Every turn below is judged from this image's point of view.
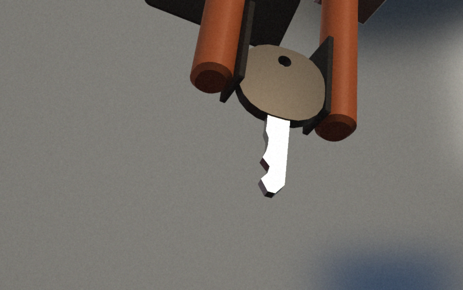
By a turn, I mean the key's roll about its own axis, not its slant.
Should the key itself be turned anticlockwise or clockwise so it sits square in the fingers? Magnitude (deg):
clockwise, 9°
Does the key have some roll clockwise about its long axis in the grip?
no
